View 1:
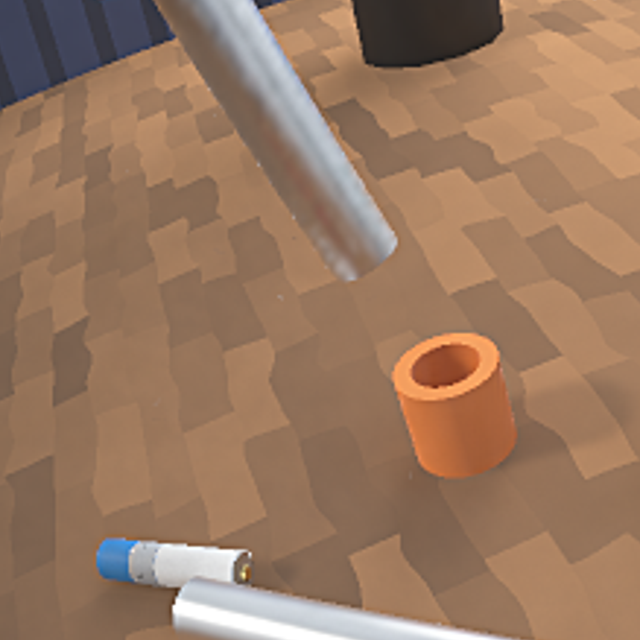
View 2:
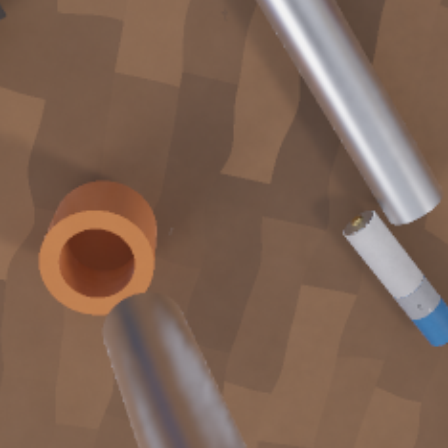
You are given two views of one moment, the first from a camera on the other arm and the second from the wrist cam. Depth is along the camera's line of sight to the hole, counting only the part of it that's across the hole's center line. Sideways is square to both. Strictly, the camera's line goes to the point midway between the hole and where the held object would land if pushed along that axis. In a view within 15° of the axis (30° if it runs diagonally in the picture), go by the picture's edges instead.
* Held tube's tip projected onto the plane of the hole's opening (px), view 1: (404, 390)
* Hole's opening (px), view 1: (445, 365)
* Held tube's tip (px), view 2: (143, 327)
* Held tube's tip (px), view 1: (365, 257)
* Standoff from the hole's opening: 37.8 mm
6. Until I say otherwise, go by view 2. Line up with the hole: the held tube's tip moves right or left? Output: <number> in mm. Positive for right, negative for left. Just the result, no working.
-12.1
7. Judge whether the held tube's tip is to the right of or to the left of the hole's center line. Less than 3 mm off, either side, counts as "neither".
Right
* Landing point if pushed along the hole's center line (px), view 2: (149, 260)
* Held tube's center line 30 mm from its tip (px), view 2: (179, 417)
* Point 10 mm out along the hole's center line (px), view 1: (436, 332)
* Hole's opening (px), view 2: (97, 263)
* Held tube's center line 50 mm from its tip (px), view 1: (247, 73)
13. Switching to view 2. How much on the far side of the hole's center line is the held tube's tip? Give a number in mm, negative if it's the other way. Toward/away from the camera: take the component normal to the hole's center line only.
-2.9
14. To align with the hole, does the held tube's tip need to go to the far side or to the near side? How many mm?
Far side, 2.9 mm
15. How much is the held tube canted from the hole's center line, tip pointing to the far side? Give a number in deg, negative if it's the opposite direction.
-5.3
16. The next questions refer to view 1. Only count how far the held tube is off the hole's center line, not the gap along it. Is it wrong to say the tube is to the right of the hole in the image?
Yes
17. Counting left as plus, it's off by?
11.4 mm
